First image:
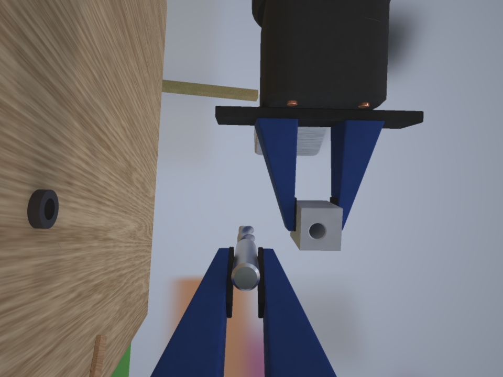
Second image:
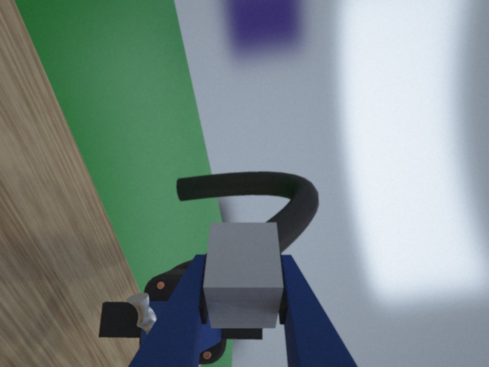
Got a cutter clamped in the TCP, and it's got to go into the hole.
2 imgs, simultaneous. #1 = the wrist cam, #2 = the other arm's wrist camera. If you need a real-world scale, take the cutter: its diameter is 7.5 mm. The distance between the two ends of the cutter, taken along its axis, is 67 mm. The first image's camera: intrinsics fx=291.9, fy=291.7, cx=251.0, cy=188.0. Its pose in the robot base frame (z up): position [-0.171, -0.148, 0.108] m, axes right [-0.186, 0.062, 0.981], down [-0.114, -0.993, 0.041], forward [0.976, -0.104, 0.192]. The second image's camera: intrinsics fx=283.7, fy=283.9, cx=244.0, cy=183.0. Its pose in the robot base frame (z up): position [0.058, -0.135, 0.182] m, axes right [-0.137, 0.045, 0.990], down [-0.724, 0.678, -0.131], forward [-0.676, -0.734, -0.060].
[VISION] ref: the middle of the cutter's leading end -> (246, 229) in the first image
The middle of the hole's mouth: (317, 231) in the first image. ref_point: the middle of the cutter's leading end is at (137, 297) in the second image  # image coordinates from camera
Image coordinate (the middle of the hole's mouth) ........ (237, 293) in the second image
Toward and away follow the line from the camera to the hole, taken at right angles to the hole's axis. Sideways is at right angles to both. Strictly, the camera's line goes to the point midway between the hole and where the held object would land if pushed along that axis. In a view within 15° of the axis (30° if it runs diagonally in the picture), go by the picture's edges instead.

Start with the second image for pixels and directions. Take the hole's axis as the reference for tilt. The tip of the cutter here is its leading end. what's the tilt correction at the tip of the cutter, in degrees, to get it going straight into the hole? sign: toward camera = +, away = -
+2.6°
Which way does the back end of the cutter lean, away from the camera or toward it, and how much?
Toward the camera, 2.6 degrees.
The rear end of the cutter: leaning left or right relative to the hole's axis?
left
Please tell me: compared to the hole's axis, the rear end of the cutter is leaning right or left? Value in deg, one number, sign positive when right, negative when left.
-3.1
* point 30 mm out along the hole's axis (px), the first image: (338, 250)
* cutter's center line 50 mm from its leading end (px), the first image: (245, 259)
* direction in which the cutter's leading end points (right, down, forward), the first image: [-0.01, -0.04, 1.00]
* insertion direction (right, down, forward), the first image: [-0.05, -0.11, 0.99]
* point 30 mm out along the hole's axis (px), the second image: (238, 327)
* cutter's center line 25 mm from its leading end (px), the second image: (149, 329)
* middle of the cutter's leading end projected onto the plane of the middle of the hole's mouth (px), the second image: (136, 296)
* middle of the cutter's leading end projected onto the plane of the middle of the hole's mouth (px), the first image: (246, 229)
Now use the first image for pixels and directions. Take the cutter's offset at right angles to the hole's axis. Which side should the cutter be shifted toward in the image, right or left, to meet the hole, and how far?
Right, 30 mm
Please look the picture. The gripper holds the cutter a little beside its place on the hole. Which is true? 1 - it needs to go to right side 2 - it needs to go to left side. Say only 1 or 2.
1
